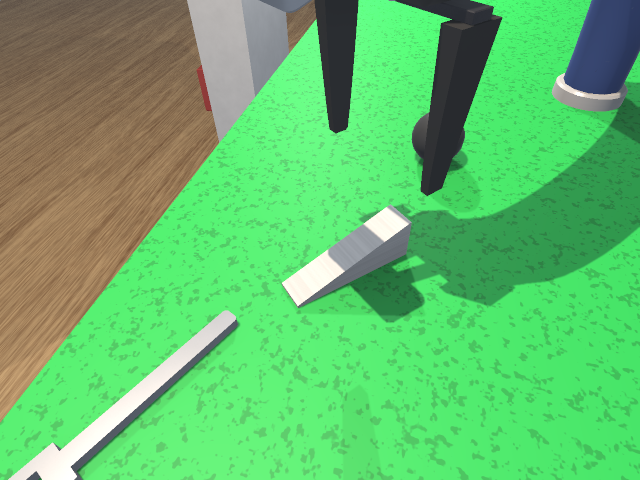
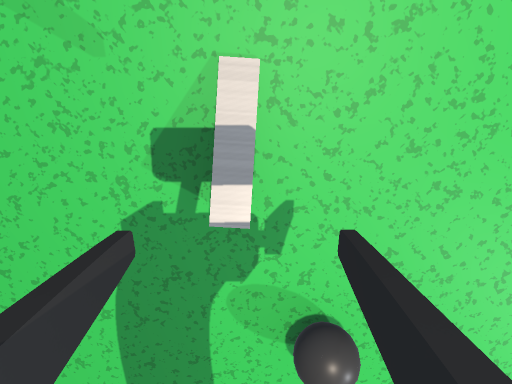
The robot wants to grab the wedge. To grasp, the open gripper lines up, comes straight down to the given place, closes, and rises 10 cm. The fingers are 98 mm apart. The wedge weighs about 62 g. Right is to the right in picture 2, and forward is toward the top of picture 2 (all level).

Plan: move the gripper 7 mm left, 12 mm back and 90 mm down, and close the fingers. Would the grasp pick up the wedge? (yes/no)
yes

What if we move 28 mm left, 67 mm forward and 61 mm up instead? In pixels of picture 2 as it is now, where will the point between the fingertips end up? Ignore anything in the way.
(69, 95)

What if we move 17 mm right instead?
(272, 241)

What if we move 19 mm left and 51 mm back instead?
(202, 325)

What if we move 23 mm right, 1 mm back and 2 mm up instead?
(283, 245)
